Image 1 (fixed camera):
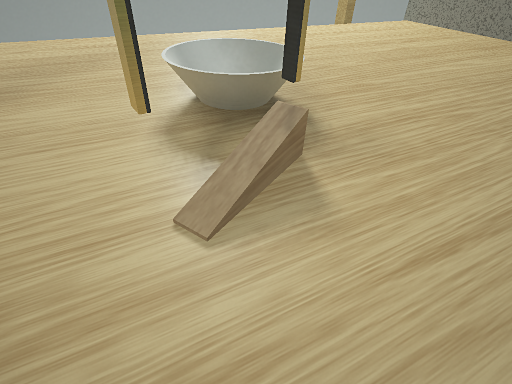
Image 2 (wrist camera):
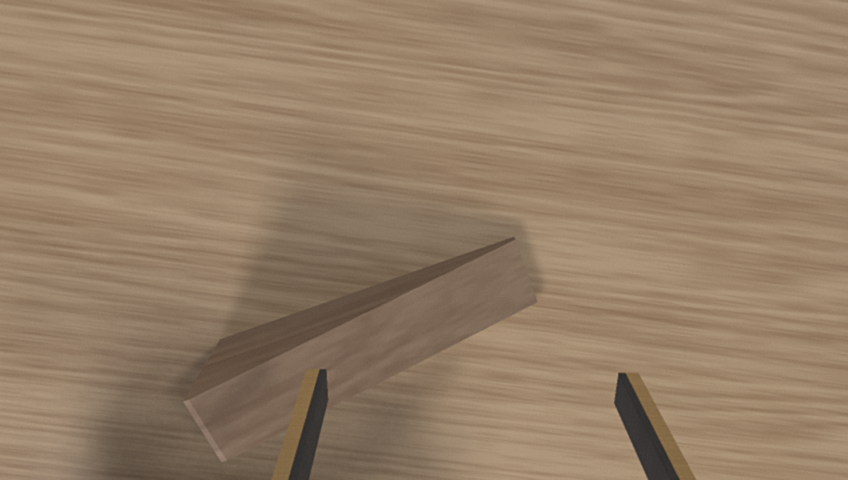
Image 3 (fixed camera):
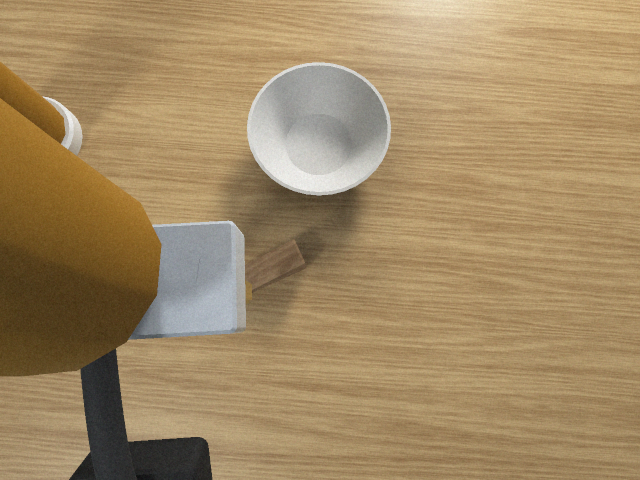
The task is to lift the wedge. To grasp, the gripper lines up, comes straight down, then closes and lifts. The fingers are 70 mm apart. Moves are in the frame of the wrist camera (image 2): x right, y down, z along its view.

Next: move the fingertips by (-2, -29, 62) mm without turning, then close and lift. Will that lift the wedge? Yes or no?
No

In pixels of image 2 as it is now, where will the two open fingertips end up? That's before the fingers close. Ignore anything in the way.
(349, 256) and (554, 258)

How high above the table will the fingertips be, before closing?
8 mm
